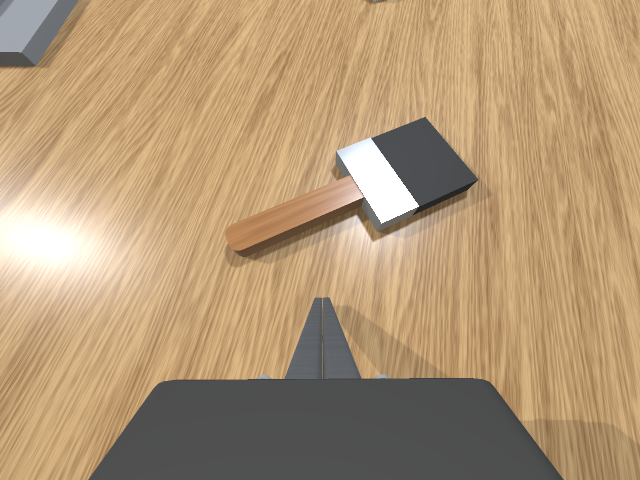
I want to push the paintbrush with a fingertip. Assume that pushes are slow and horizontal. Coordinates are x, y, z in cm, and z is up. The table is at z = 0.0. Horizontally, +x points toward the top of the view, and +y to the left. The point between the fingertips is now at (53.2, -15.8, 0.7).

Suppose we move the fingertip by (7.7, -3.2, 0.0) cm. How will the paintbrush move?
It slides along with almost no turn.
